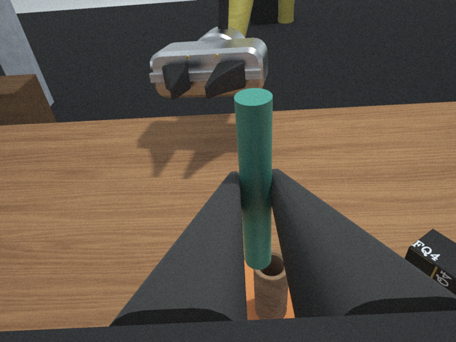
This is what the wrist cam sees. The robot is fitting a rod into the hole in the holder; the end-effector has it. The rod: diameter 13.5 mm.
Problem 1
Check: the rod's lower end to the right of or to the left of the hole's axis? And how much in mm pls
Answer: 7.1 mm left

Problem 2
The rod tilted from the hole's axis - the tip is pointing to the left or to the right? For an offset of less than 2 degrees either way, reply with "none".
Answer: none

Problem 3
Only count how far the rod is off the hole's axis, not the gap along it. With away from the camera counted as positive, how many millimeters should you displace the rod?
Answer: 9.4 mm

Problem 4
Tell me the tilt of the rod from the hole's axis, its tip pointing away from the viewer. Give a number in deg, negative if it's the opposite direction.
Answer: 0

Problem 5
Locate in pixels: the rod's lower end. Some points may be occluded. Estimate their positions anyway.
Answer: (257, 258)

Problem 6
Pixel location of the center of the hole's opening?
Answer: (271, 263)

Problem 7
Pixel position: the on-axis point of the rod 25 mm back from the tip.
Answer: (257, 225)

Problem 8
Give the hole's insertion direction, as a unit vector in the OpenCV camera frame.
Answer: [0.07, 0.78, 0.62]

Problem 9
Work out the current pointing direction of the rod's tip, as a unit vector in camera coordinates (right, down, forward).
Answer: [0.07, 0.78, 0.62]

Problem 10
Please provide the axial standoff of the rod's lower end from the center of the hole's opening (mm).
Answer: 17.2

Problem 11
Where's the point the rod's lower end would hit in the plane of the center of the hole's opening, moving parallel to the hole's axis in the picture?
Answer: (258, 278)
